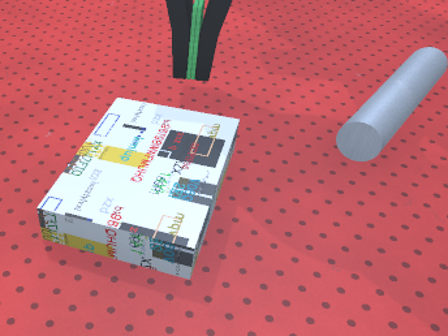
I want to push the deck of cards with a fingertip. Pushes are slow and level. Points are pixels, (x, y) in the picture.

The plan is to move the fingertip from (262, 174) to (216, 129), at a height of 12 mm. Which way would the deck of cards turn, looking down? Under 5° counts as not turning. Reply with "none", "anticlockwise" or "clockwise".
anticlockwise
